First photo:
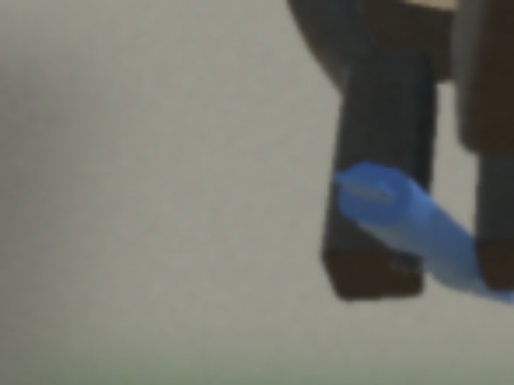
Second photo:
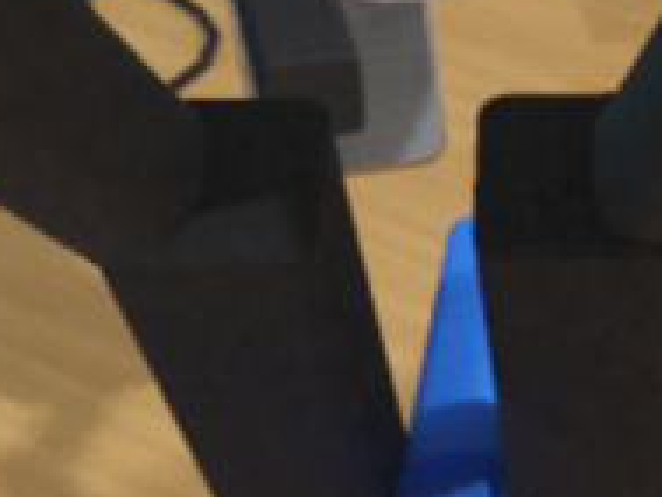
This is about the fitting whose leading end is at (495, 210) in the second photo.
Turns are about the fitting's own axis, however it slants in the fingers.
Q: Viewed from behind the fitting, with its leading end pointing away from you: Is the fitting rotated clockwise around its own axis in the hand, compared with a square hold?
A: no
